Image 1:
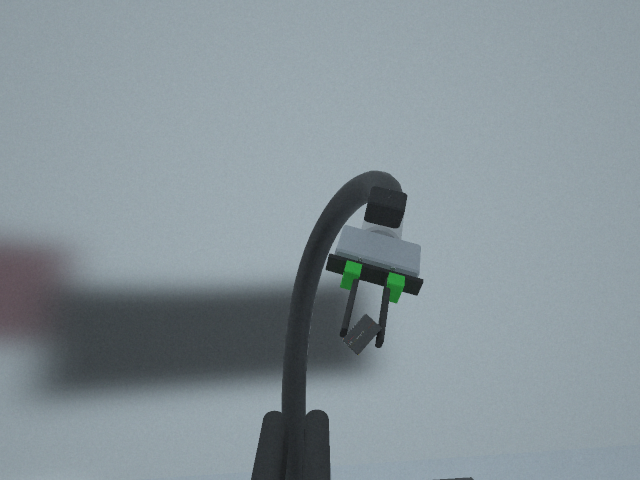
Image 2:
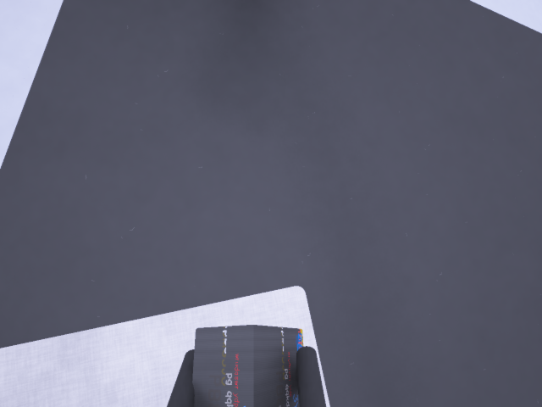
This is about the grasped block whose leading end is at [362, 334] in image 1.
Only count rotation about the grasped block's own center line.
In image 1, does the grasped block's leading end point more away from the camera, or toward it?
toward
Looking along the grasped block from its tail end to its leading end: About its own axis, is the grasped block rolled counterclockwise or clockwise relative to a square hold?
counterclockwise
